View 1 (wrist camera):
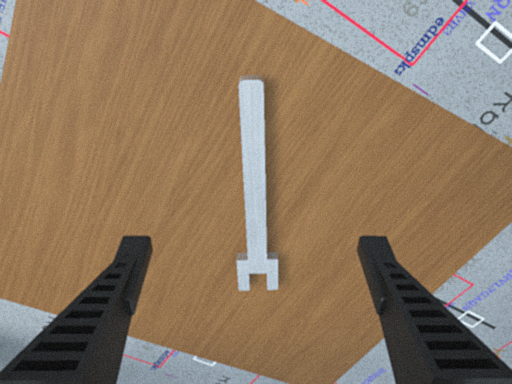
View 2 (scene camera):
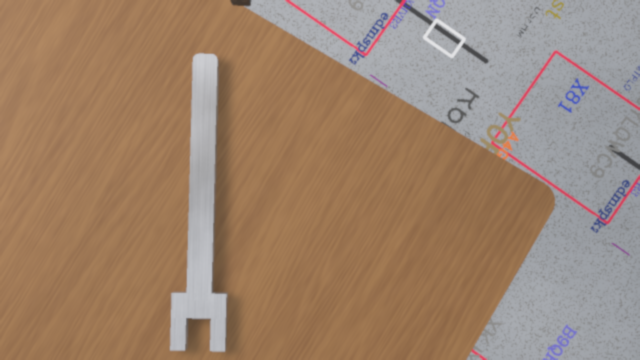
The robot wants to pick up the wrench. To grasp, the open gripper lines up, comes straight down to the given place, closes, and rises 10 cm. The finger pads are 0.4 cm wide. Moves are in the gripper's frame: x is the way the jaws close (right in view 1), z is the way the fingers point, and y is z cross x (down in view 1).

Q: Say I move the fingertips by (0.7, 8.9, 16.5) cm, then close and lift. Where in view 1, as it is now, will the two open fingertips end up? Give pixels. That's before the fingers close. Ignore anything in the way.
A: (216, 190) and (304, 190)

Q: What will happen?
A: It's held firmly, and lifts cleanly.

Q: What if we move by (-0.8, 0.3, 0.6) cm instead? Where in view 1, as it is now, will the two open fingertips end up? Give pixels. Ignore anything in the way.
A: (134, 238) and (330, 238)

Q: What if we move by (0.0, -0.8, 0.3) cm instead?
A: (150, 218) and (359, 219)

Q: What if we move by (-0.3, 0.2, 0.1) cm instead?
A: (143, 244) and (346, 244)

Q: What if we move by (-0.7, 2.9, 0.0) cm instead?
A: (142, 302) and (326, 302)
